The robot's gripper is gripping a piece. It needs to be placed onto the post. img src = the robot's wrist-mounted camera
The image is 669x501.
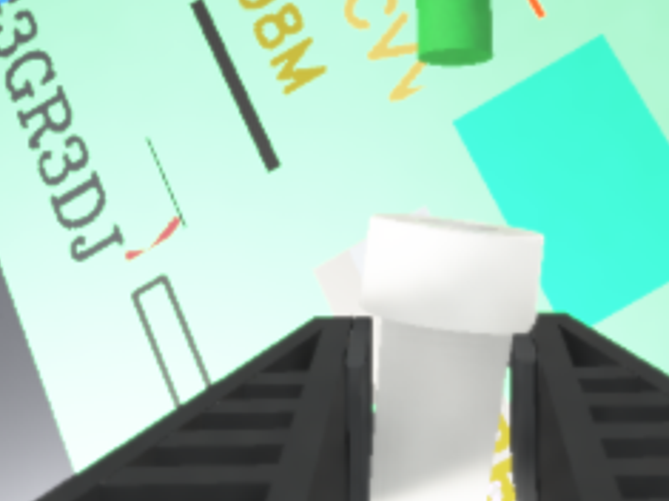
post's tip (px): (455, 57)
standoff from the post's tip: 20.0 mm
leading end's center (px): (457, 224)
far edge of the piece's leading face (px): (459, 219)
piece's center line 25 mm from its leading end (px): (431, 455)
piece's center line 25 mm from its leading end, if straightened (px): (462, 464)
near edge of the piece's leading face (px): (455, 230)
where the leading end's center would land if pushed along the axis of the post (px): (453, 54)
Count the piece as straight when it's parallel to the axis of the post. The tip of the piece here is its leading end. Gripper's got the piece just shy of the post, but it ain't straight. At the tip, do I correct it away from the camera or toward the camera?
Away
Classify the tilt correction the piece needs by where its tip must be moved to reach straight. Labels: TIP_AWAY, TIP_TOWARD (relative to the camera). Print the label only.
TIP_AWAY
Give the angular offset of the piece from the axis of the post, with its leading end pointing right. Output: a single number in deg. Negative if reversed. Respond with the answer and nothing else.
+8
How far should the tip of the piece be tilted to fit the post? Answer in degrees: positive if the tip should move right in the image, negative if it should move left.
-8°
